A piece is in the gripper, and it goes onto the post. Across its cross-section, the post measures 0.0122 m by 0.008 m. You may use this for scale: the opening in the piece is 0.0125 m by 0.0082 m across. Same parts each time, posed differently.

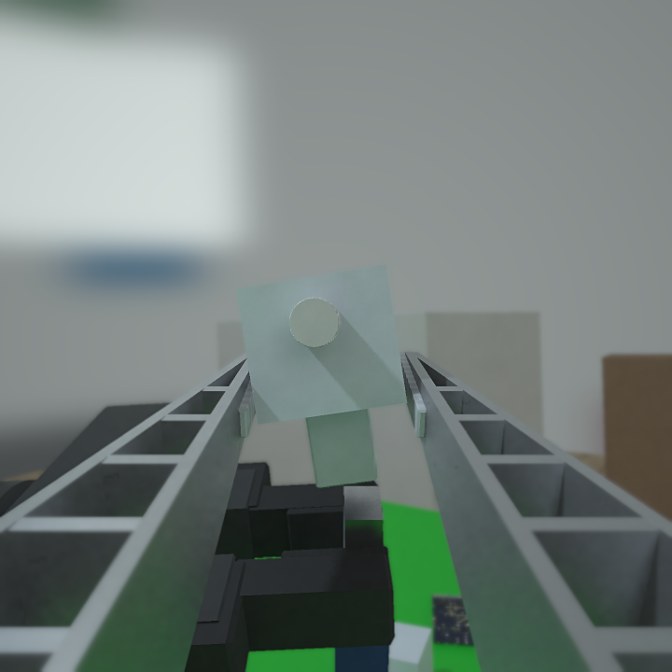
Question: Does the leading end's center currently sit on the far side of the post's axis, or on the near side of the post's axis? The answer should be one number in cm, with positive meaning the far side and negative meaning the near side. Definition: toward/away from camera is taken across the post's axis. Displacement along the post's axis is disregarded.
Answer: 0.04
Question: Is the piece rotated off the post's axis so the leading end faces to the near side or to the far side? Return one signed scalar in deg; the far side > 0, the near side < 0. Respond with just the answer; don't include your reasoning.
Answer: -16
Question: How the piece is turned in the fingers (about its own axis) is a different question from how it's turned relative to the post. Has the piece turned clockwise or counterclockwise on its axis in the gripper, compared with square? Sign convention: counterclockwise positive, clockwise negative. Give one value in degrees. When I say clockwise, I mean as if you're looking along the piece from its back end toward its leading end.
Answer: -4
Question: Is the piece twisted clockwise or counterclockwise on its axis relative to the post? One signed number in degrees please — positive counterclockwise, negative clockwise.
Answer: -3
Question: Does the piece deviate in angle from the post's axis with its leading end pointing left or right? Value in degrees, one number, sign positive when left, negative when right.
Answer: -10
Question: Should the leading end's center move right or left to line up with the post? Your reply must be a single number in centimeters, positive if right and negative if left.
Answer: 0.31
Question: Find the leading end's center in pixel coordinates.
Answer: (348, 472)
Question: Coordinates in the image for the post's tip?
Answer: (362, 502)
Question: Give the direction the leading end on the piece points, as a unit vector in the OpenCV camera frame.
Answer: [0.15, 0.99, 0.01]

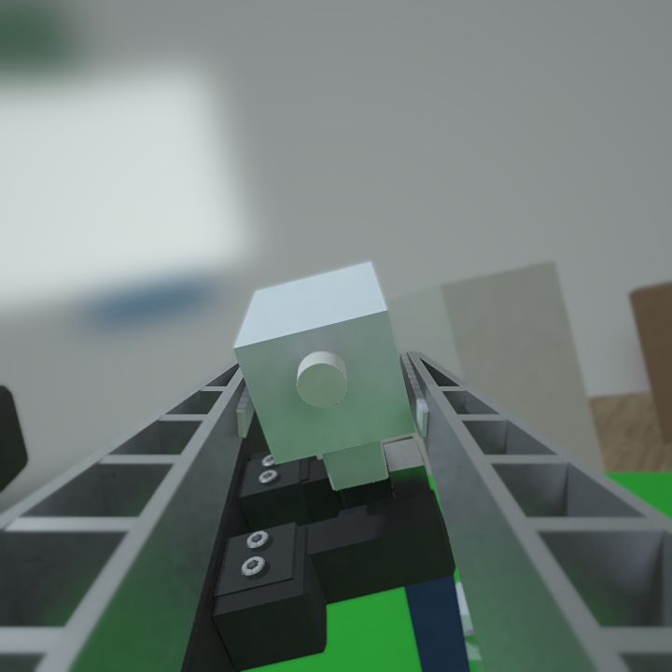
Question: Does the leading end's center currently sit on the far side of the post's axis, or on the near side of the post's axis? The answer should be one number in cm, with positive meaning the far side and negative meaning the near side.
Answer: -0.14
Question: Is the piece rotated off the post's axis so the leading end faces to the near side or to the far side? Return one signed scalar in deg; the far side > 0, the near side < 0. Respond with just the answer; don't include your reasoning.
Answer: 4
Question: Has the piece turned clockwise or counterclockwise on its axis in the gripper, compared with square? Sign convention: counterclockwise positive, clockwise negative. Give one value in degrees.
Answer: 1
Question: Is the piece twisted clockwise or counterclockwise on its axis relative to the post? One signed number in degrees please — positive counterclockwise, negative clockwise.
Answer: -1
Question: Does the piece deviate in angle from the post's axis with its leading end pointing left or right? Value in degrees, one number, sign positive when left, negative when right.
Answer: -3
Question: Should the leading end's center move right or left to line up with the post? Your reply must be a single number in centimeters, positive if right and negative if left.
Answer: 1.05
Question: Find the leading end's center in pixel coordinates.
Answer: (358, 462)
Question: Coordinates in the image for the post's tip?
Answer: (402, 454)
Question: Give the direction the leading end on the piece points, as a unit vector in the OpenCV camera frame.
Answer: [0.25, 0.89, 0.37]

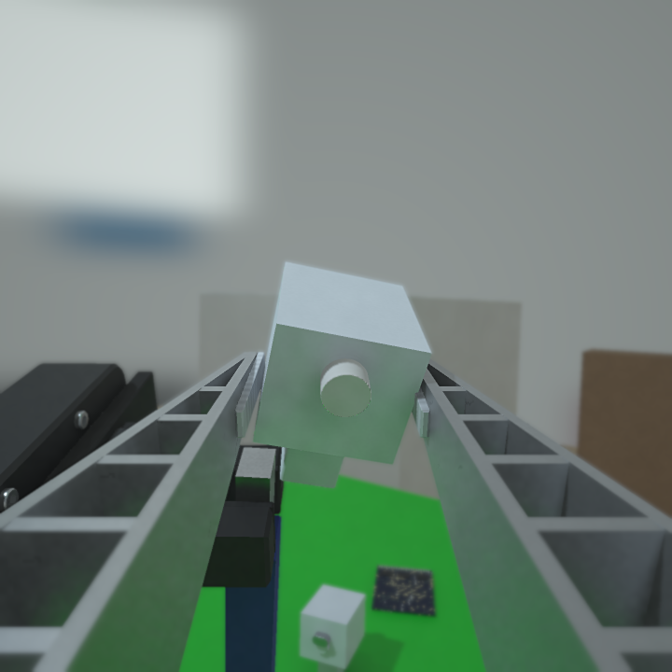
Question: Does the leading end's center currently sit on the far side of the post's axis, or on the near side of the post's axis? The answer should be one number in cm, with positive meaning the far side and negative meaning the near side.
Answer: -0.33
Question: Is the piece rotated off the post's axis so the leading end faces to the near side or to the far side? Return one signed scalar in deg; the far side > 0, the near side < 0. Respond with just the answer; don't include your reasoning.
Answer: 6
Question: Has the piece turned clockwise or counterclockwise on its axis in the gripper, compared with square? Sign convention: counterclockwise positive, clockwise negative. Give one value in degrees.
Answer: 2
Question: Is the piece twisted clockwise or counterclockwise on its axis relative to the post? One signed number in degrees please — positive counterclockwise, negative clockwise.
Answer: 3
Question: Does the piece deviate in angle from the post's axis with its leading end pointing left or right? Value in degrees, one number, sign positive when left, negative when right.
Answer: 9
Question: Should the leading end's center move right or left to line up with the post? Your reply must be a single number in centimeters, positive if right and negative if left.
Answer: -1.21
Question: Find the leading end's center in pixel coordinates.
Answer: (307, 460)
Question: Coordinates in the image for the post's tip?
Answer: (256, 462)
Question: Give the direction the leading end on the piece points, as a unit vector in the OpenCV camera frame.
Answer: [-0.22, 0.88, 0.42]

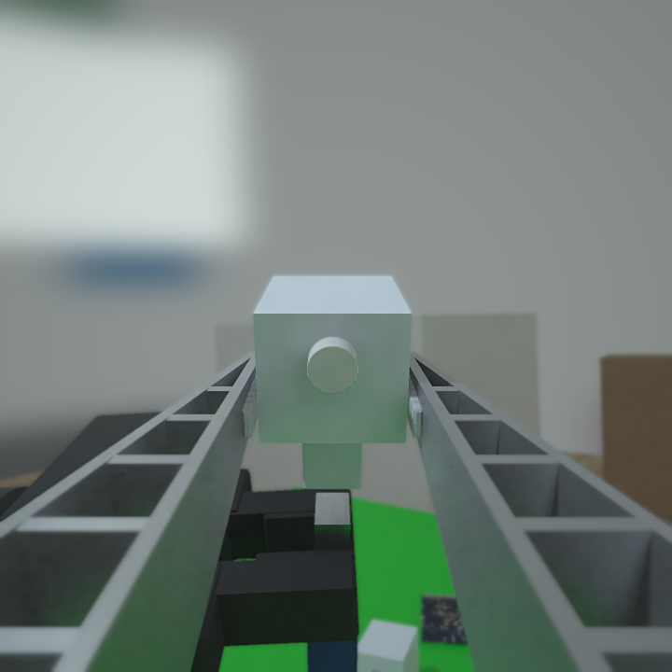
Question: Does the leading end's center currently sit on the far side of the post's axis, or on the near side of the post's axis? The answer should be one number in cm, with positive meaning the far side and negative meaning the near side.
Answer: 0.00
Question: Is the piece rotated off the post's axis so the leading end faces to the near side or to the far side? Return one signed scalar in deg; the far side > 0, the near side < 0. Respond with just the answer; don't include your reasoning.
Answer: 0
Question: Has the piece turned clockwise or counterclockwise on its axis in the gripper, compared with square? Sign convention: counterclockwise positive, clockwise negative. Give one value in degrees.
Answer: 0
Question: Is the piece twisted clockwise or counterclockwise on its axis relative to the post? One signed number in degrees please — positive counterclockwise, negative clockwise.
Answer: 0
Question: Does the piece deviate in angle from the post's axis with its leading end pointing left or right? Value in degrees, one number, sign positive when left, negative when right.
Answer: 0
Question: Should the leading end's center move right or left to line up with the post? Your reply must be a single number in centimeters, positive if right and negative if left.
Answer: 0.00
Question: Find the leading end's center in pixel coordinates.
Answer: (332, 468)
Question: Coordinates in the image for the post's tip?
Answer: (332, 507)
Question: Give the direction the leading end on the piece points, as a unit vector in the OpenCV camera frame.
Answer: [0.00, 0.95, 0.30]

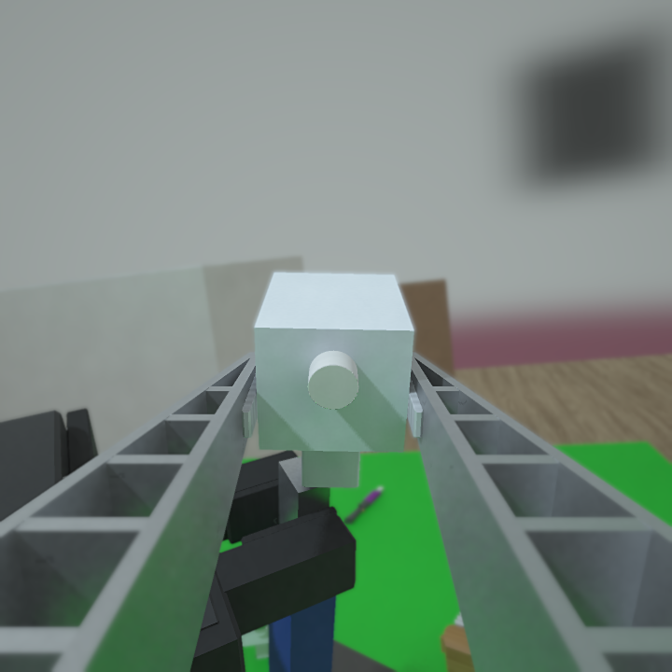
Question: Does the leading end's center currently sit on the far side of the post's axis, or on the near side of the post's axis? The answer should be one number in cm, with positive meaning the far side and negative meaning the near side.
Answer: 0.06
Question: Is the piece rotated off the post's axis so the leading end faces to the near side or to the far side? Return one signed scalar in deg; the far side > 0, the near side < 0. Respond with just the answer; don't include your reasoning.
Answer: 1
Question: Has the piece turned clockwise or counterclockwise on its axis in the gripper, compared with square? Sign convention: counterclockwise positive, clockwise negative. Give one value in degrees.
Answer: 0
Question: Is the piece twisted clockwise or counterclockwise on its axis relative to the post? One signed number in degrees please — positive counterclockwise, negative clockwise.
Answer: -26
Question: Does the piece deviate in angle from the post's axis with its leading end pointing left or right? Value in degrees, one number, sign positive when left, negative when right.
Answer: -1
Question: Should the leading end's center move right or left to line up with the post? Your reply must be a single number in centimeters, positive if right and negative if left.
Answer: -0.60
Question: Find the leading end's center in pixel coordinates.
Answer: (330, 464)
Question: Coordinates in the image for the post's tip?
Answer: (304, 472)
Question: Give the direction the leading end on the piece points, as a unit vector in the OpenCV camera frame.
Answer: [-0.02, 0.92, 0.39]

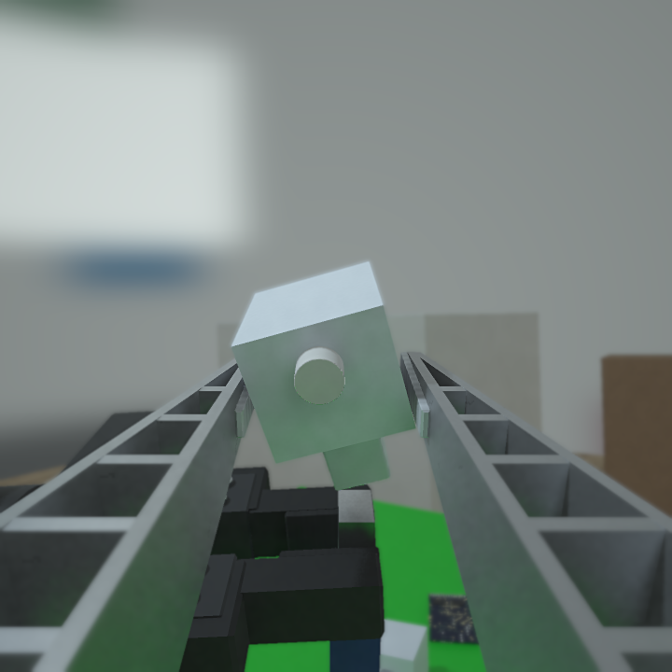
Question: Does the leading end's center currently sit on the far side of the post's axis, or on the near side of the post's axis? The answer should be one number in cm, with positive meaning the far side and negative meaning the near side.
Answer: 0.19
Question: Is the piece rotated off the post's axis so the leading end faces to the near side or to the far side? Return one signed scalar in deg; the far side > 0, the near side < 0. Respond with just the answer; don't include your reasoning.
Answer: 4
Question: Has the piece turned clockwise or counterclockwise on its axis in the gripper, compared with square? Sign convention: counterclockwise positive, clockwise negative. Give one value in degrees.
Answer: 0
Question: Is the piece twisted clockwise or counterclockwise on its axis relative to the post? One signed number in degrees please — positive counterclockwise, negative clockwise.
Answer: 0
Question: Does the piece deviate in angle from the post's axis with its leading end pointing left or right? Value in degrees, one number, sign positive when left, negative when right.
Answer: -16
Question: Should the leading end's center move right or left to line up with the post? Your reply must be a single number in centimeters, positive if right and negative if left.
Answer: -0.11
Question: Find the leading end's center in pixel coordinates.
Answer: (361, 462)
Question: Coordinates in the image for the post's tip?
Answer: (355, 505)
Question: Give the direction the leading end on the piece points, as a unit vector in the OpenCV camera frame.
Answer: [0.28, 0.90, 0.34]

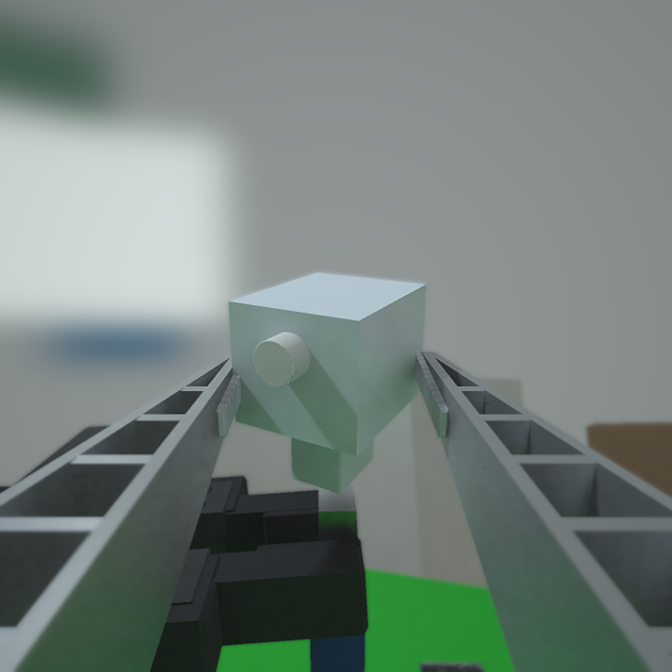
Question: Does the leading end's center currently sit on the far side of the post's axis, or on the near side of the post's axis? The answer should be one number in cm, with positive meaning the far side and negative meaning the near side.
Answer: 0.29
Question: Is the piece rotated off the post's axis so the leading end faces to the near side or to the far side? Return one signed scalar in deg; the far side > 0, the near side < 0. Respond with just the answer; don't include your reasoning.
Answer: 8
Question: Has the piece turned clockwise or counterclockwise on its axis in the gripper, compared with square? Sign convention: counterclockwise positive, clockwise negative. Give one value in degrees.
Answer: -29
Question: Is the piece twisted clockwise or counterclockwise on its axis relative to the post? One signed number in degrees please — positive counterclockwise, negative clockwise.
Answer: -31
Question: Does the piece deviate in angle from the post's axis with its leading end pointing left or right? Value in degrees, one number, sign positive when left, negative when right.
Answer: 0
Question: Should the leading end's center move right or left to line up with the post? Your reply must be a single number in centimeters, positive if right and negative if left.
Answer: 0.05
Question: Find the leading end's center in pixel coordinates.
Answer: (333, 468)
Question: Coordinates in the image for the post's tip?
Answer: (336, 497)
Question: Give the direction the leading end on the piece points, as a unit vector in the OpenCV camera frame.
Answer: [0.00, 0.95, 0.30]

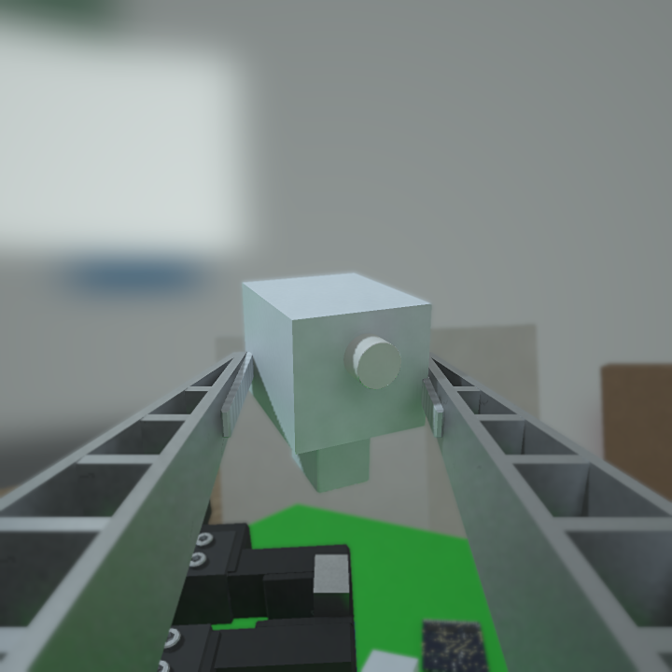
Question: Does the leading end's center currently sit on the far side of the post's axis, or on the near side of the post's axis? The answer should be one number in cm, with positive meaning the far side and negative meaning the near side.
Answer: 0.40
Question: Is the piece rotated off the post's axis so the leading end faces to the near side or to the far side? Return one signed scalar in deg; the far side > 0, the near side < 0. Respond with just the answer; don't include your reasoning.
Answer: 1
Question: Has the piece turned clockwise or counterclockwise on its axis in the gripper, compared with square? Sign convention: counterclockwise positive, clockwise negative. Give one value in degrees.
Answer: 24
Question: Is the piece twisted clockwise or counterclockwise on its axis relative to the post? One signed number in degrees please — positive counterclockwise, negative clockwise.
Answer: 24
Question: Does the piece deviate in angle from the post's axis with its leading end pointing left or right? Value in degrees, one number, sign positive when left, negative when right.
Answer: 0
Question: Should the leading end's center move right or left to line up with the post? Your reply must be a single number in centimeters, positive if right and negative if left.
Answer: 0.04
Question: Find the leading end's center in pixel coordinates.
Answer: (329, 468)
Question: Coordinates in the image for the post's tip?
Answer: (331, 572)
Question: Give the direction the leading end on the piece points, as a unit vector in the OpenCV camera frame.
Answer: [0.00, 0.95, 0.30]
